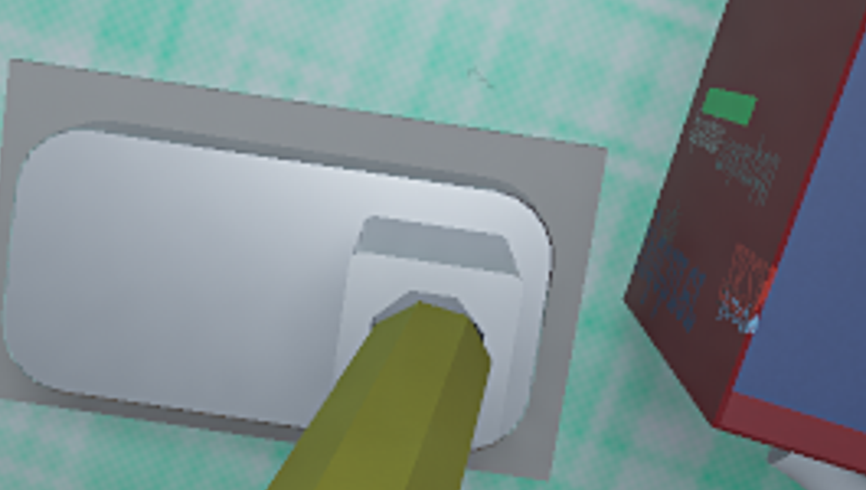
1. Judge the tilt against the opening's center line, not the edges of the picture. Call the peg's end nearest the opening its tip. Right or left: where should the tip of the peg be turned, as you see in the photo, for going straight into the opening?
left

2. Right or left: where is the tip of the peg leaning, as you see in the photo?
right

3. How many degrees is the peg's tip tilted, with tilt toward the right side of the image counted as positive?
4.7°

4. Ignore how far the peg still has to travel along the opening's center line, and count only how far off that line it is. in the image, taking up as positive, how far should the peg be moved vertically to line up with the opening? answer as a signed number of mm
-2.3 mm

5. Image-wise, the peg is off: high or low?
High
